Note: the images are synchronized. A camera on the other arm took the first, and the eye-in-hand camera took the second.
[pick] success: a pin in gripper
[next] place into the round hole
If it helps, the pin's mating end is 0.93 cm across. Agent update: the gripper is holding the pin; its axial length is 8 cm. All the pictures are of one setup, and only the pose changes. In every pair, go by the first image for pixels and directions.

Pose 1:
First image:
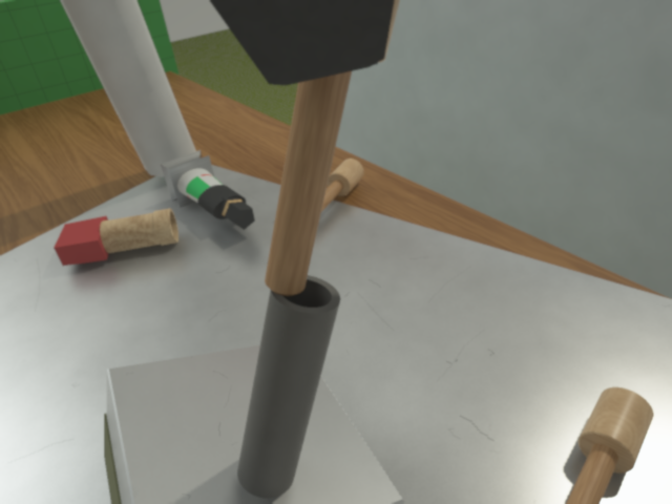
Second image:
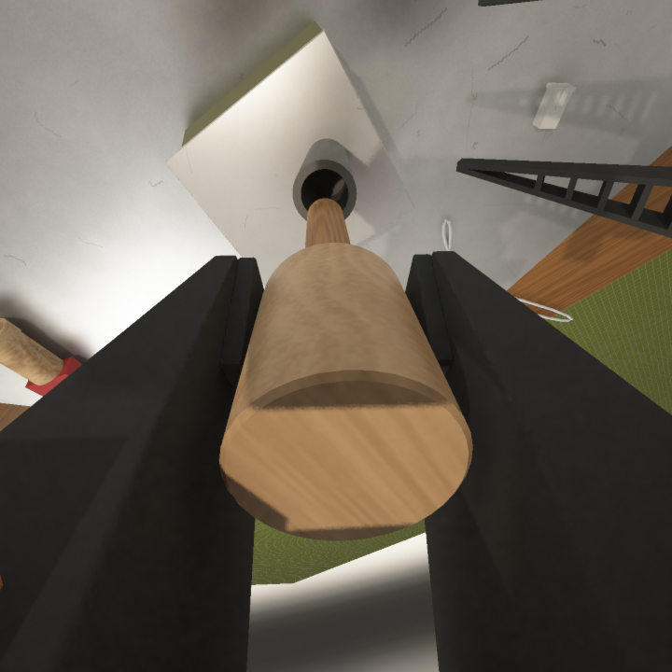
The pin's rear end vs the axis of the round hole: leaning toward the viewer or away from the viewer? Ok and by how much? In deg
toward, 2 degrees
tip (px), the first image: (284,286)
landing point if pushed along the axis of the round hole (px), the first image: (283,287)
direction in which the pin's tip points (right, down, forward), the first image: [-0.21, 0.86, 0.47]

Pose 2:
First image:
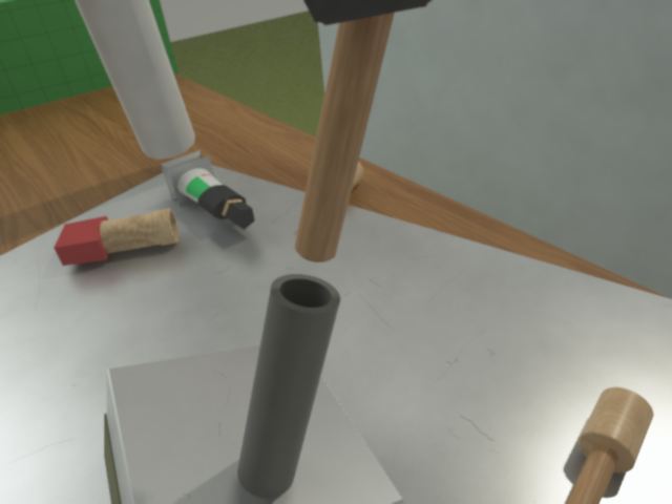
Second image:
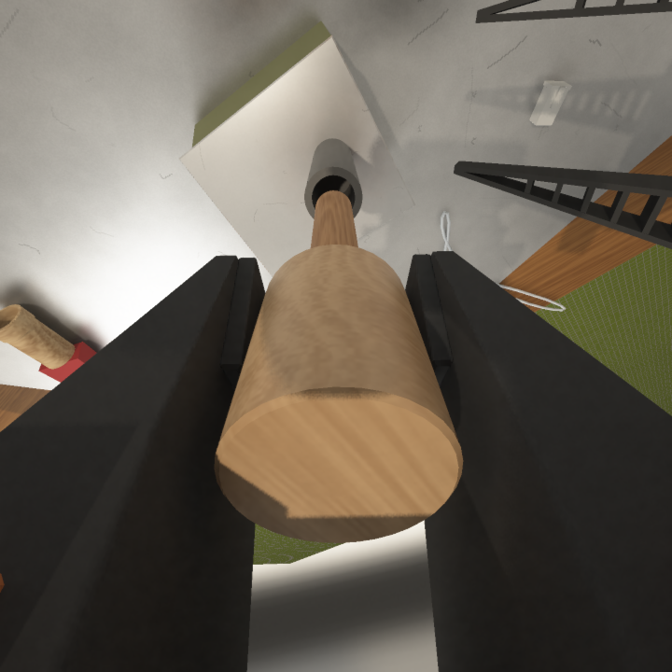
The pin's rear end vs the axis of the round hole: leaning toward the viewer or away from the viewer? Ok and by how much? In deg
0 degrees
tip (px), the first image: (314,254)
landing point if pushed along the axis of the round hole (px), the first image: (305,292)
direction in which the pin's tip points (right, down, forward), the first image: [-0.21, 0.87, 0.44]

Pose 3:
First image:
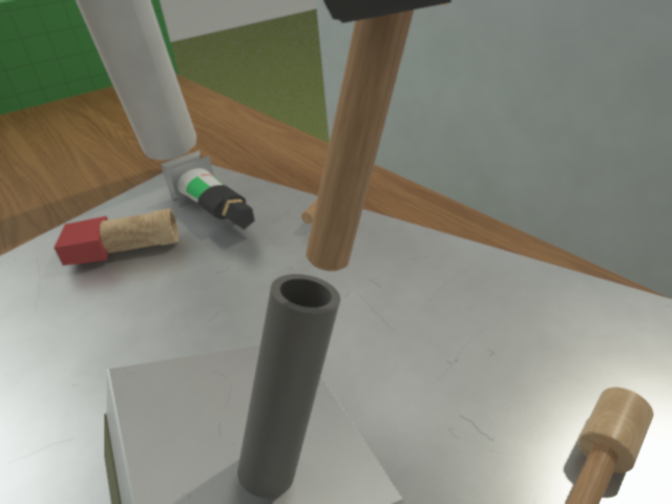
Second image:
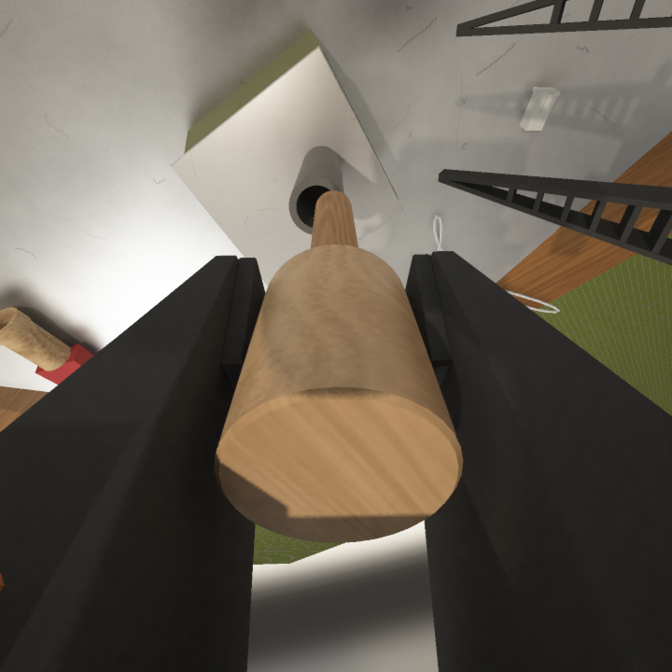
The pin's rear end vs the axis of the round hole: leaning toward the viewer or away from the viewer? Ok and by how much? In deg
0 degrees
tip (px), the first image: (326,262)
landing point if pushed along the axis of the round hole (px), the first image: (316,305)
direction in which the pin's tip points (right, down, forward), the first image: [-0.21, 0.87, 0.44]

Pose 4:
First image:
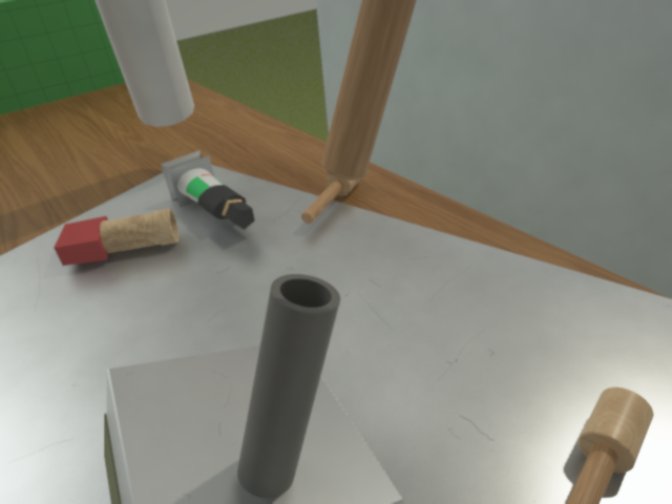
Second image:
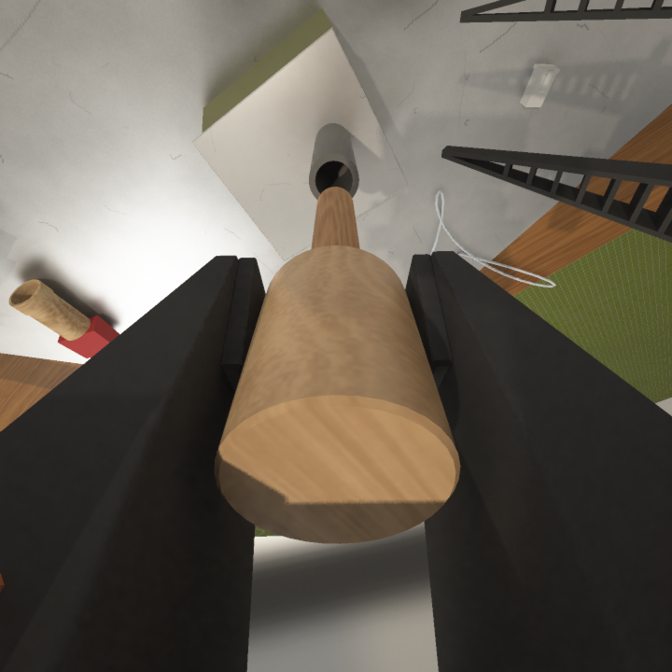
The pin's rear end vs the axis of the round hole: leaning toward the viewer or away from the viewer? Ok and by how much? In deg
0 degrees
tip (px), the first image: (342,173)
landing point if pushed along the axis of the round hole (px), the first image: (314,294)
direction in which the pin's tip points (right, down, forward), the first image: [-0.25, 0.87, 0.43]

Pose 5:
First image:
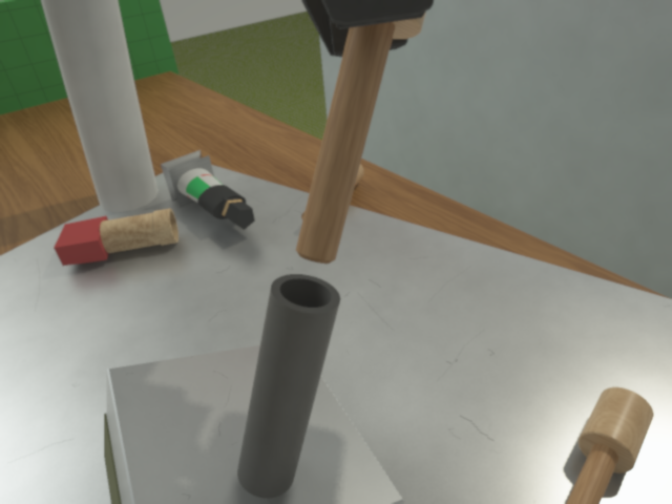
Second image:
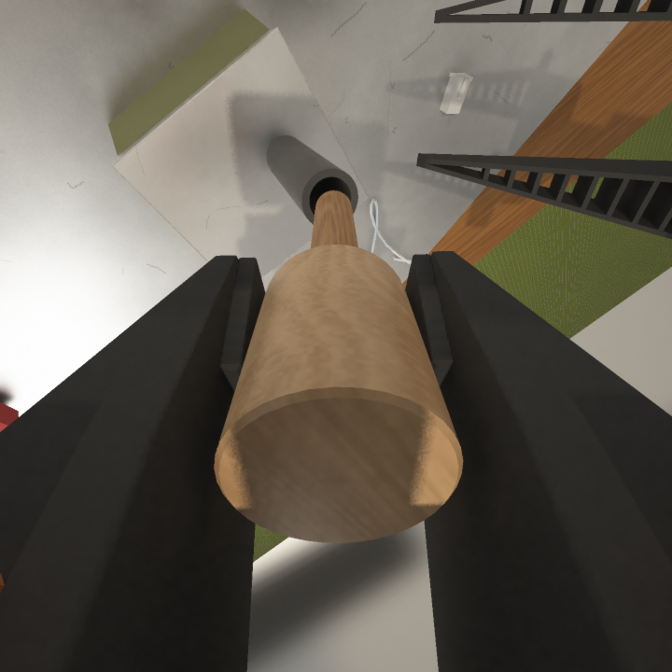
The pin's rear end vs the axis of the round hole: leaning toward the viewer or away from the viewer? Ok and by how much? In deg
away, 17 degrees
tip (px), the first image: (314,259)
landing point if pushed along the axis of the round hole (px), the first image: (307,289)
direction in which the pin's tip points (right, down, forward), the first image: [-0.25, 0.96, 0.16]
